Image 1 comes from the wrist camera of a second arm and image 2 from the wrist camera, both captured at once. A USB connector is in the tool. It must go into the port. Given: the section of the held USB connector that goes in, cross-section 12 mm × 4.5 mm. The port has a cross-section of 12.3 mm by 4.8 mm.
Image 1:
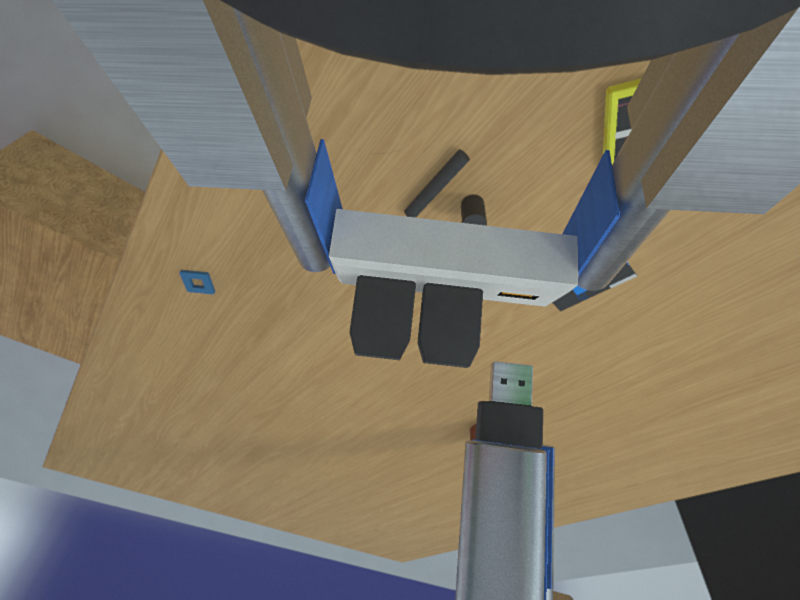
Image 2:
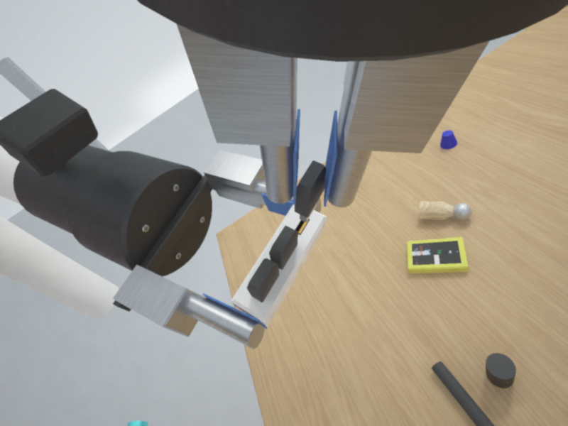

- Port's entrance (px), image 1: (517, 296)
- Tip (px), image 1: (511, 364)
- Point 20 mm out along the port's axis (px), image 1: (515, 359)
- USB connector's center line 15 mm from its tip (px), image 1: (509, 414)
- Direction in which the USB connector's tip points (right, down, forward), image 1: [0.11, -0.96, 0.24]
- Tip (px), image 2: (308, 212)
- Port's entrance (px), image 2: (301, 225)
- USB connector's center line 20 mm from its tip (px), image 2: (309, 192)
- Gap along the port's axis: 21.0 mm
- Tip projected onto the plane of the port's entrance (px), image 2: (306, 228)
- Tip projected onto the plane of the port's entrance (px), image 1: (514, 298)
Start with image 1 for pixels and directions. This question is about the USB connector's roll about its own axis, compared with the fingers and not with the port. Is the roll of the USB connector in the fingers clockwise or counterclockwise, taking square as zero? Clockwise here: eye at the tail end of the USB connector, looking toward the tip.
Clockwise
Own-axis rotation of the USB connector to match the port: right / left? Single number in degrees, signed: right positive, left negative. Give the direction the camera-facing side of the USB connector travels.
1
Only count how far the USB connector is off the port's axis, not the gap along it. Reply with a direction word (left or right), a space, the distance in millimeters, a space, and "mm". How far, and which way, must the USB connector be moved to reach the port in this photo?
right 1.0 mm
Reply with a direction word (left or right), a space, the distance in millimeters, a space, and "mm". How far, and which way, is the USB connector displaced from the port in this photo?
left 1.0 mm
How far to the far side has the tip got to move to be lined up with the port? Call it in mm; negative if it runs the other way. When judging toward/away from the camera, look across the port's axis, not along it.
-2.9
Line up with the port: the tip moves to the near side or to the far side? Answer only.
Near side
